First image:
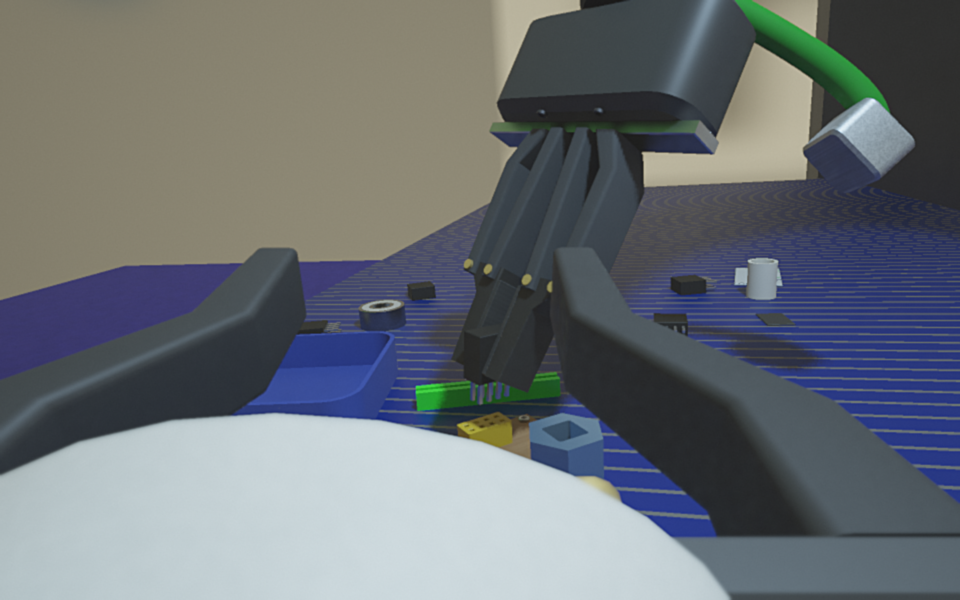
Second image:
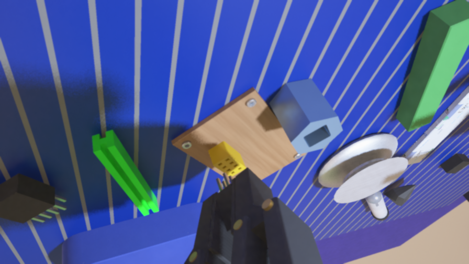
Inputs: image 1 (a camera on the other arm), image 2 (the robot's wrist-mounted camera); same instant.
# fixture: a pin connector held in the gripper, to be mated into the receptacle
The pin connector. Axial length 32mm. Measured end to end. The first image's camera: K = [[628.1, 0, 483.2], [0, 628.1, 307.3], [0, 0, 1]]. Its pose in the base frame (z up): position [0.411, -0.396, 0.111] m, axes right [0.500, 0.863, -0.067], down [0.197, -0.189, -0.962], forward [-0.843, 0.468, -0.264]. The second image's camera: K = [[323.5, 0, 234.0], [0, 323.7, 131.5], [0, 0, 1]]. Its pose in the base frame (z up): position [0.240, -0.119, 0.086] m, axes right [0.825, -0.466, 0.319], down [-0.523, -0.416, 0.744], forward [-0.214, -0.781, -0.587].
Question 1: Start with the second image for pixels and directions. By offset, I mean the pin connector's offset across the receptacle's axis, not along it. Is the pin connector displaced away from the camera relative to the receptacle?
No
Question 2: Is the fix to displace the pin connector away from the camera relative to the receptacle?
Yes
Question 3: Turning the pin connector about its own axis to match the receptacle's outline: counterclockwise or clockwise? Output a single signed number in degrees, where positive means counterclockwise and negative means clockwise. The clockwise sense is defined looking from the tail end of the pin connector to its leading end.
-8
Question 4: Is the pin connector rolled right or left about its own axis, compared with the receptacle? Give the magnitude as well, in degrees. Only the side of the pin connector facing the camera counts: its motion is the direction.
left, 8°
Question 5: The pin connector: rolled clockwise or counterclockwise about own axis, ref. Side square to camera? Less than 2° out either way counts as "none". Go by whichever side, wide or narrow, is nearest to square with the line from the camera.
counterclockwise
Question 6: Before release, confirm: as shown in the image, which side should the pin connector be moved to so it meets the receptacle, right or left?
Right
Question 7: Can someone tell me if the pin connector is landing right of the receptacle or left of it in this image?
It's landing left of it.
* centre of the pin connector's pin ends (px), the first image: [489, 397]
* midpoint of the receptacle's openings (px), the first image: [484, 422]
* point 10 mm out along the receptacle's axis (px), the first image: [482, 402]
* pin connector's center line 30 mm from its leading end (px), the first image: [491, 333]
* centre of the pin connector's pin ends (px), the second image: [229, 180]
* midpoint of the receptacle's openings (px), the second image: [230, 166]
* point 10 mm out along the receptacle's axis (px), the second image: [235, 180]
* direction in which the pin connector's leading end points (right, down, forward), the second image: [-0.31, -0.69, 0.66]
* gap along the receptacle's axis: 0.0102 m
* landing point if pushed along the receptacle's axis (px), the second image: [224, 165]
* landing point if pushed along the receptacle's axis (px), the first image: [491, 418]
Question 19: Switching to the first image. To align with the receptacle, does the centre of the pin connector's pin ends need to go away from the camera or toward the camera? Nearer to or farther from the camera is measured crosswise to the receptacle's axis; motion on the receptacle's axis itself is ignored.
toward
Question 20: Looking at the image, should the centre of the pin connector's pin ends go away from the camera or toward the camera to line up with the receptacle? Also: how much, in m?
toward, 0.0037 m
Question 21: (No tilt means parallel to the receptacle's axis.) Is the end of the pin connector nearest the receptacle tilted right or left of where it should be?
left
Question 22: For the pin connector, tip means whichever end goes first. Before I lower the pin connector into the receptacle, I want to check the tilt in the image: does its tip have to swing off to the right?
Yes
